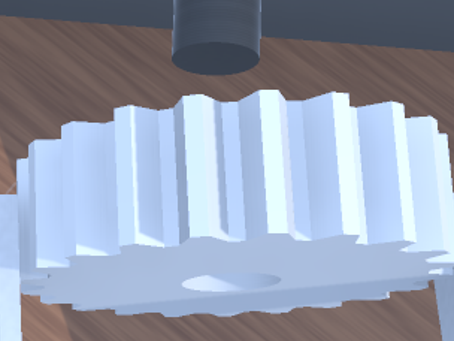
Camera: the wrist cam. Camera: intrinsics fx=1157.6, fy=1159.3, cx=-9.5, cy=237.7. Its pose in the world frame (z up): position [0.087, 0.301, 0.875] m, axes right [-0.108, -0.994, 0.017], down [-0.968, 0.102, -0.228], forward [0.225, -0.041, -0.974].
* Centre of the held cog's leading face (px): [224, 163]
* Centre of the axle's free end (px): [215, 59]
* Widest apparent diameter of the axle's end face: 88 px
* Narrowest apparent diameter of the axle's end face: 33 px
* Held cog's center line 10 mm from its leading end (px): [230, 277]
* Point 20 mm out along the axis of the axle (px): [207, 282]
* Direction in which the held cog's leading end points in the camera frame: [-0.01, -0.97, 0.23]
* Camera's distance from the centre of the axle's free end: 10.5 cm
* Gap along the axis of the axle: 9 mm
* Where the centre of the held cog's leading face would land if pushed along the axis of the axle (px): [227, 61]
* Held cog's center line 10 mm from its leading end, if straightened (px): [220, 276]
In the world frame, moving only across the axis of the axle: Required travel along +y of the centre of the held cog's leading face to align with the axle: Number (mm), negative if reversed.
1
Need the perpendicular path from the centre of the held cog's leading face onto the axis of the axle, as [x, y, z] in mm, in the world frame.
[0.2, 1.1, 0.2]
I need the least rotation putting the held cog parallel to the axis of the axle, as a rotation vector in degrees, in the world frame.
[0, 0, -5]
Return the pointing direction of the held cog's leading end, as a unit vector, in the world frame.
[1.00, -0.10, 0.00]
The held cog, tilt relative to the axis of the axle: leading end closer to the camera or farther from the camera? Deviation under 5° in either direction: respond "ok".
ok
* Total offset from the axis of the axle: 1 mm
